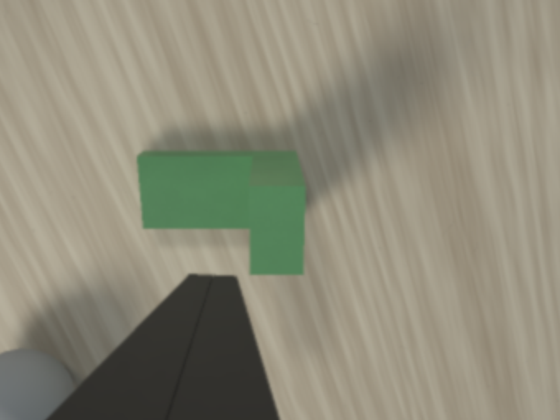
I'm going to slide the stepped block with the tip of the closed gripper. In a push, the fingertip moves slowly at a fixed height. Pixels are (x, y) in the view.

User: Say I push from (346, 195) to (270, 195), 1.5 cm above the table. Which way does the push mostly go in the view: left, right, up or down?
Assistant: left

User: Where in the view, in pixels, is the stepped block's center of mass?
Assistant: (247, 199)

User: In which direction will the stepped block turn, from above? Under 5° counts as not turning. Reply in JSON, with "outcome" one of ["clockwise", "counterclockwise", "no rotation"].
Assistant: {"outcome": "no rotation"}
